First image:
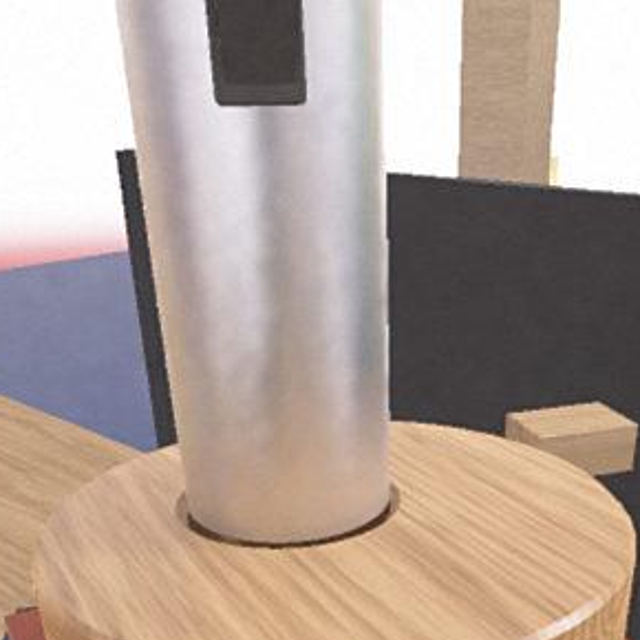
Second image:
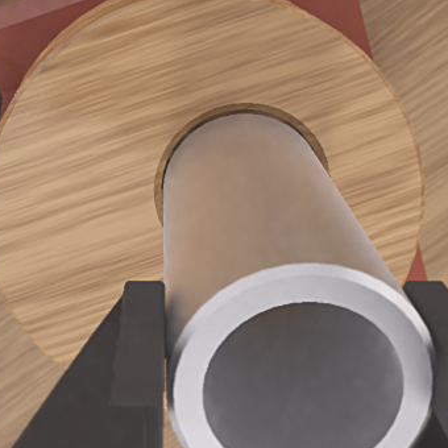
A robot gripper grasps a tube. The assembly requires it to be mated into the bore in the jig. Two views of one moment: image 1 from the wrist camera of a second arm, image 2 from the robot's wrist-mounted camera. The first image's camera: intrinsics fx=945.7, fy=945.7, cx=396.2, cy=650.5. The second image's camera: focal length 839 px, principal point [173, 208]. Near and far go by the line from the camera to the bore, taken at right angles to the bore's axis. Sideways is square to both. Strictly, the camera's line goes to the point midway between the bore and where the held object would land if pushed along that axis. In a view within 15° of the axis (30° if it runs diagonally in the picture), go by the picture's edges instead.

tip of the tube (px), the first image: [289, 494]
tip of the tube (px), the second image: [243, 192]
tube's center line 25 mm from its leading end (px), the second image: [253, 227]
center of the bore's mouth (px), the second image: [242, 190]
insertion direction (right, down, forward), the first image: [0.01, 0.85, 0.53]
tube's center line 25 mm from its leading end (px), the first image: [279, 369]
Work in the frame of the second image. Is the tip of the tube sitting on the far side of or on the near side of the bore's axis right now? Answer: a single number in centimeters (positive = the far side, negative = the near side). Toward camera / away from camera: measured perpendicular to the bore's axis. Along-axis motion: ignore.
0.0
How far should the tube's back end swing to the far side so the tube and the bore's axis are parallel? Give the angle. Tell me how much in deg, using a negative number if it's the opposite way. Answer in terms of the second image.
+1
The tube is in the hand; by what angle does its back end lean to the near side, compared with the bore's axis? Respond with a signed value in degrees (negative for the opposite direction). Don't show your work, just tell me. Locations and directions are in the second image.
+1
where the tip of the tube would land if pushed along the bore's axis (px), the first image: [289, 499]
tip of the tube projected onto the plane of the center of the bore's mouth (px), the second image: [242, 190]
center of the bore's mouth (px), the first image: [288, 499]
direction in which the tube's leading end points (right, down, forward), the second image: [-0.02, -0.33, 0.94]
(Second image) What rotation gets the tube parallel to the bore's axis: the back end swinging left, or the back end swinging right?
right
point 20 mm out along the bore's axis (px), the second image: [254, 218]
